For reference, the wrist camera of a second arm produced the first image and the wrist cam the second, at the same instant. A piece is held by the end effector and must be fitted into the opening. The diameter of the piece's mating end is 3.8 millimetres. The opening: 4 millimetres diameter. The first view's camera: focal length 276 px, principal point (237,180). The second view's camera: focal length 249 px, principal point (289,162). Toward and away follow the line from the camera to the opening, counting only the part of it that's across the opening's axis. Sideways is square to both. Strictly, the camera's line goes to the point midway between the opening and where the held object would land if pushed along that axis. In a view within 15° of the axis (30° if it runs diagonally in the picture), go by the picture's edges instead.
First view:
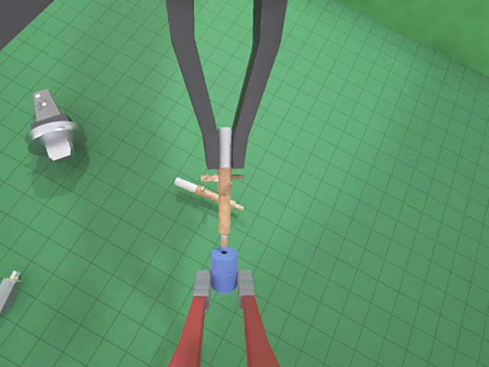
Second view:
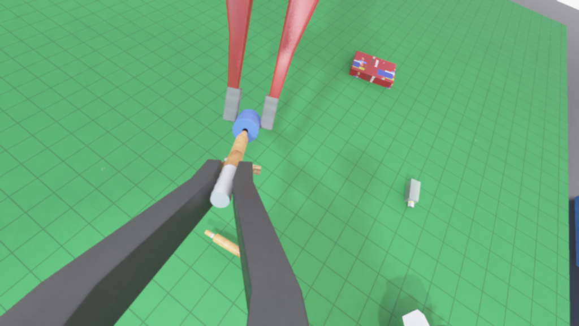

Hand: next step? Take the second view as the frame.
It's lined up and straight, so slide it straight in.
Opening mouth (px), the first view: (224,252)
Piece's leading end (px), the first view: (224,245)
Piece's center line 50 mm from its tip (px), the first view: (224,167)
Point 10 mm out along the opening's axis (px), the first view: (224,237)
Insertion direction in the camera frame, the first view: [-0.02, 0.97, 0.25]
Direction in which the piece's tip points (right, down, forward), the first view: [-0.02, 0.97, 0.25]
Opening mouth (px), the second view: (245,131)
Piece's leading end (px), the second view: (244,133)
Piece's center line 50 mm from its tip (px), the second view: (230,171)
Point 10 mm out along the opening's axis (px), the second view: (243,136)
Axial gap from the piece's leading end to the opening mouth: 4.8 mm
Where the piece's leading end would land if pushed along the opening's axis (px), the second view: (245,130)
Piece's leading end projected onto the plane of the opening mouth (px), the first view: (224,252)
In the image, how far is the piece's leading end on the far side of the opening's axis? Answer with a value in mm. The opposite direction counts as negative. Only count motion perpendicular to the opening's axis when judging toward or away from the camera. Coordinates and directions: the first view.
-0.1
